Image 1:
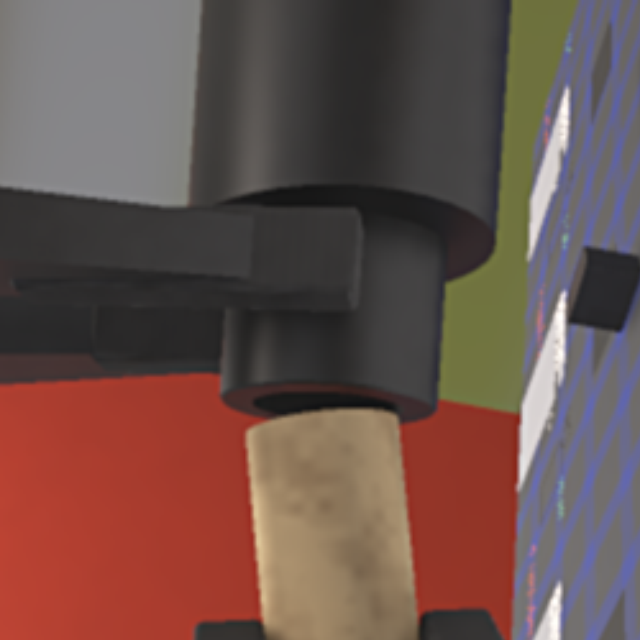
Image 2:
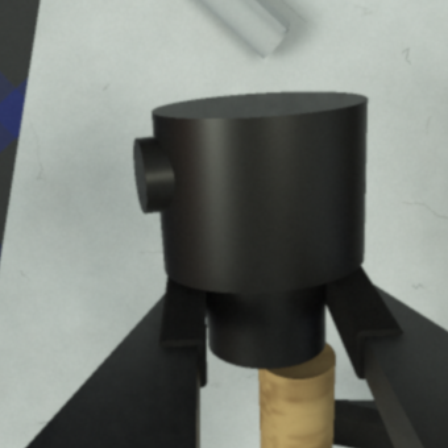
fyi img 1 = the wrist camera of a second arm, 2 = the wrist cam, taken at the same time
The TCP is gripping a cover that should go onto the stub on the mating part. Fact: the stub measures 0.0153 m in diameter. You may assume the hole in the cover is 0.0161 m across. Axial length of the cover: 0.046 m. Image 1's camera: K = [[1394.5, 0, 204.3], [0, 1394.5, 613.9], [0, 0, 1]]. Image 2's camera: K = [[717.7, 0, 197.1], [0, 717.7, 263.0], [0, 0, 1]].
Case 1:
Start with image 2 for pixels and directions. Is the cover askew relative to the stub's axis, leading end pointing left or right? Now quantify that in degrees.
right, 1°
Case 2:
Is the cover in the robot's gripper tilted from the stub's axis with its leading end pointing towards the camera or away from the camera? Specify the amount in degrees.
towards, 9°
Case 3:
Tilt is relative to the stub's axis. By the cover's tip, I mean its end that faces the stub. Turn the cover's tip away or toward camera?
away
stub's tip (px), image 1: (321, 427)
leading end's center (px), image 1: (327, 407)
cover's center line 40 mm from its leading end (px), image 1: (352, 35)
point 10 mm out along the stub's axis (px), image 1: (312, 330)
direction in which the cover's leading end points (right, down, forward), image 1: [-0.07, 1.00, -0.04]
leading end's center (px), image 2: (266, 342)
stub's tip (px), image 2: (296, 355)
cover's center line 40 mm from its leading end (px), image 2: (260, 139)
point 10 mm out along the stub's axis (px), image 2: (296, 312)
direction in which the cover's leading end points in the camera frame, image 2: [0.06, 0.94, 0.33]
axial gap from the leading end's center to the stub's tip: 3 mm
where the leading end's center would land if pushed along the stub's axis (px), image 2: (266, 355)
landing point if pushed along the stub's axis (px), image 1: (330, 437)
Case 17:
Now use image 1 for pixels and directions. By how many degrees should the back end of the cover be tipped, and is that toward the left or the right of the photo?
9°, toward the left.
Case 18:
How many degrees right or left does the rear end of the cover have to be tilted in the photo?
9° left.
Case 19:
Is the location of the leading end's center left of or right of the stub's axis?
right
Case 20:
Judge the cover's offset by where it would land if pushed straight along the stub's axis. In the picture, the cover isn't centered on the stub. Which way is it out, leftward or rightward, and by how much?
Rightward, 1 mm
